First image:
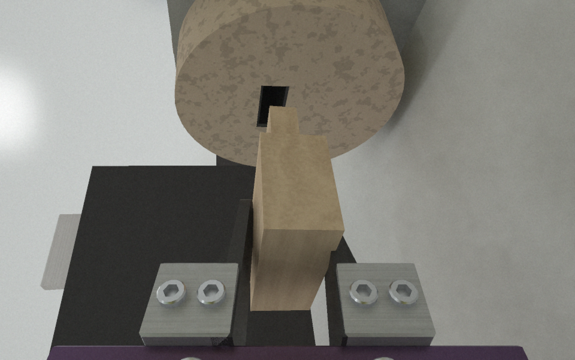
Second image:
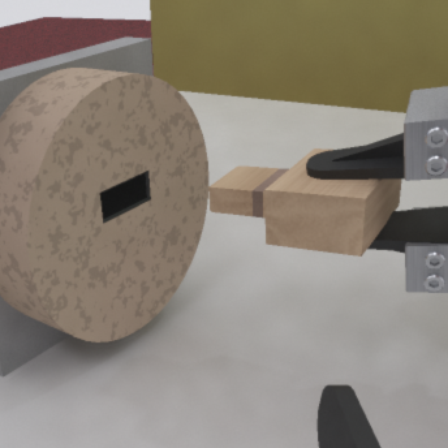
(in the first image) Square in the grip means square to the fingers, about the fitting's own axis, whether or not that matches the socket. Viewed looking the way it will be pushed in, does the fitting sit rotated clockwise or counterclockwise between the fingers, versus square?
clockwise
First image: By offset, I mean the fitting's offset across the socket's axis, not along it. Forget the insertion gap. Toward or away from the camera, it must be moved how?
Away from the camera
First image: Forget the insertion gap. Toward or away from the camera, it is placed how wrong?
Too much toward the camera
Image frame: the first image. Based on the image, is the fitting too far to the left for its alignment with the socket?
No
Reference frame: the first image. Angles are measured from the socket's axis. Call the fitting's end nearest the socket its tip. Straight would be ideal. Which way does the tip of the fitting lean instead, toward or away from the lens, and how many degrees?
Away from the lens, 9.8°
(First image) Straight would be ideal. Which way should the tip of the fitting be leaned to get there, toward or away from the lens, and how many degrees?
Toward the lens, 9.8°
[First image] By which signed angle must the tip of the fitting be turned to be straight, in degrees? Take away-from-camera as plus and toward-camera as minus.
-9.8°
